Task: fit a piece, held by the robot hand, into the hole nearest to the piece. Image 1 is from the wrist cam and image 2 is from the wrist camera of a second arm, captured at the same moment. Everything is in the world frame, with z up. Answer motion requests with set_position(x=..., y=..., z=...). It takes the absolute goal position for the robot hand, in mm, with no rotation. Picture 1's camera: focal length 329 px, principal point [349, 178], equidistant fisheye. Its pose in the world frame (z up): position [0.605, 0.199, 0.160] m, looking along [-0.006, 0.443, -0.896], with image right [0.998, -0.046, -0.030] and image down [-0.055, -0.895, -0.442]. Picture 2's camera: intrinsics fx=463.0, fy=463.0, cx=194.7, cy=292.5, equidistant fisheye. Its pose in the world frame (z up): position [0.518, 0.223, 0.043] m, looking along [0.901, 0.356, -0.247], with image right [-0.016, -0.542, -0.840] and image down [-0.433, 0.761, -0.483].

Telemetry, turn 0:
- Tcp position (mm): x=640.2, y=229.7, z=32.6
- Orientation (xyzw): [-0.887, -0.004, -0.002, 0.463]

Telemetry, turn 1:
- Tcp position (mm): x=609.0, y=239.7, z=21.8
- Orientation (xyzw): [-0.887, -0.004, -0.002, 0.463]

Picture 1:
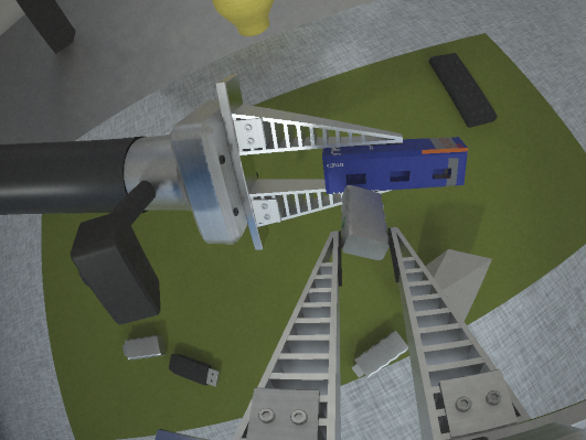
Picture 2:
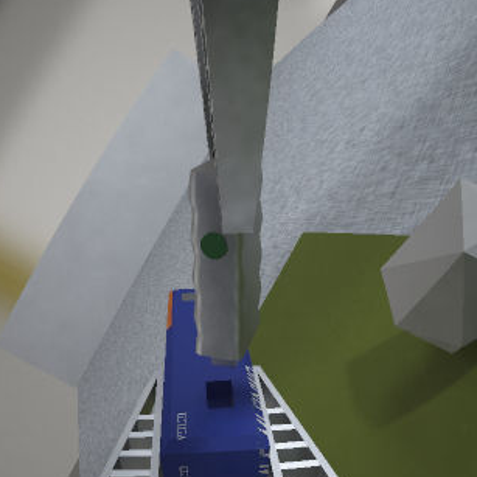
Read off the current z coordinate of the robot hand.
21.8 mm
